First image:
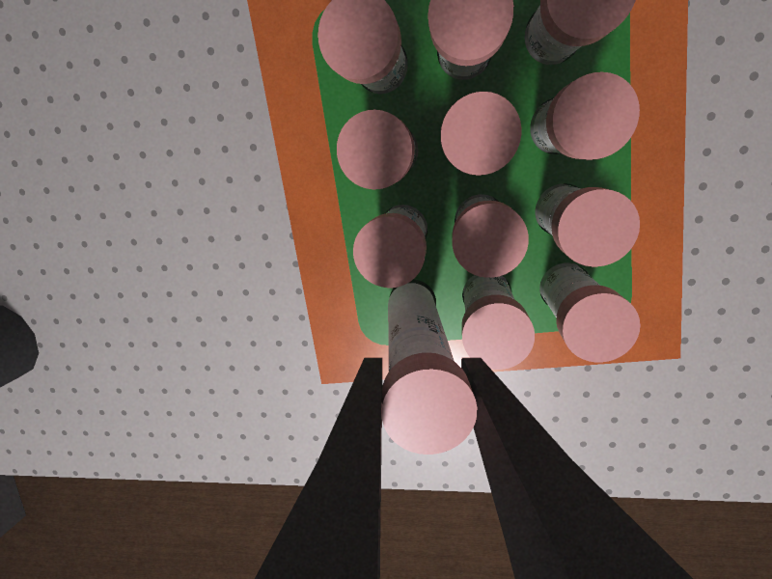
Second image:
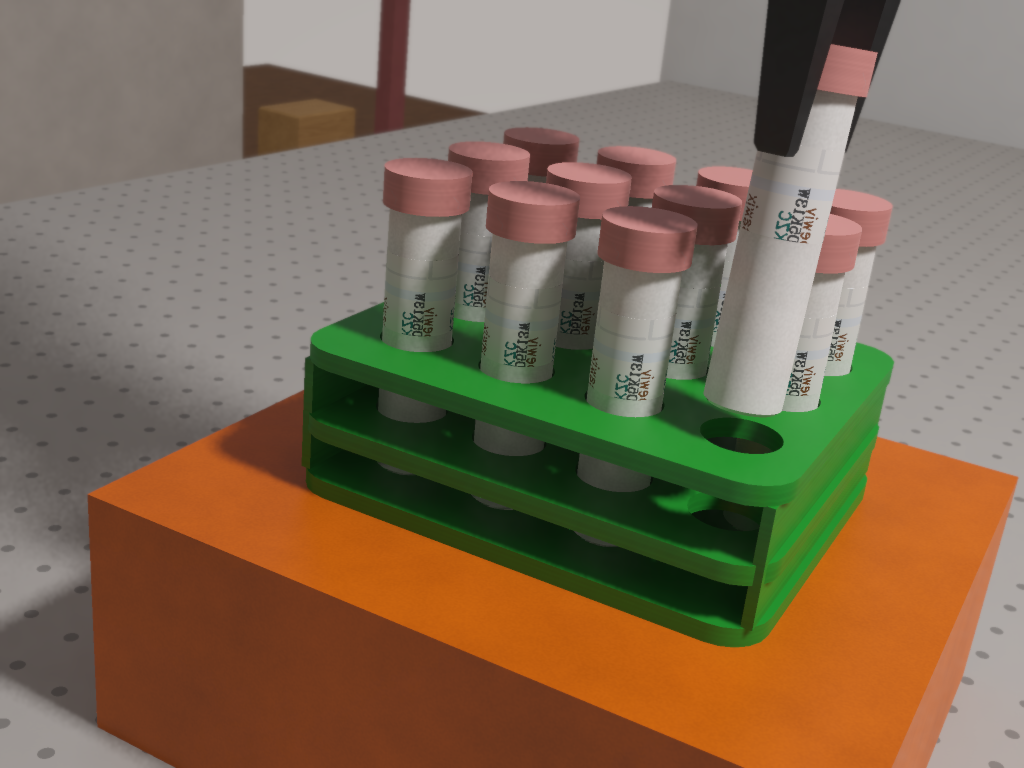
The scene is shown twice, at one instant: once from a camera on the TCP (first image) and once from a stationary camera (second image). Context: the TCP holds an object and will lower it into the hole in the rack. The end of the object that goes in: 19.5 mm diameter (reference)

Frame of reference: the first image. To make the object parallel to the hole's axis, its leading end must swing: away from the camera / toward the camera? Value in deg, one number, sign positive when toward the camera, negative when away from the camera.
2
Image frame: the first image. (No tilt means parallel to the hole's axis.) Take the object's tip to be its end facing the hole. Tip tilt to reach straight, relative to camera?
2° toward the camera.
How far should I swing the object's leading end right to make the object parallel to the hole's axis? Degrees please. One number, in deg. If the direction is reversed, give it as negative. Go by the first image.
7
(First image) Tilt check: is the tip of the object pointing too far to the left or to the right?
left
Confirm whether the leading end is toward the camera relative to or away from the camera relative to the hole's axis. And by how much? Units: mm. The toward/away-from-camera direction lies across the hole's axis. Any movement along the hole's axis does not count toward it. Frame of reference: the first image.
toward, 1.4 mm
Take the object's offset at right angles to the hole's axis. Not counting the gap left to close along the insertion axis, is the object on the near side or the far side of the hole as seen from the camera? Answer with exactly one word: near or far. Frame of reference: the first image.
near
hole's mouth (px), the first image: [412, 302]
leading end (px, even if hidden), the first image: [411, 304]
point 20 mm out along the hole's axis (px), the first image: [408, 317]
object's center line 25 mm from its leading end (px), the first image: [414, 325]
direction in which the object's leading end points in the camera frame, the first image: [0.00, -0.27, 0.96]
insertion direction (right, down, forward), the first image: [0.13, -0.28, 0.95]
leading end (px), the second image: [741, 404]
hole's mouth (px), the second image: [741, 435]
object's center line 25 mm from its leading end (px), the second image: [764, 307]
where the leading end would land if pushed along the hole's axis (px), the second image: [736, 433]
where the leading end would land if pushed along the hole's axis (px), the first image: [412, 299]
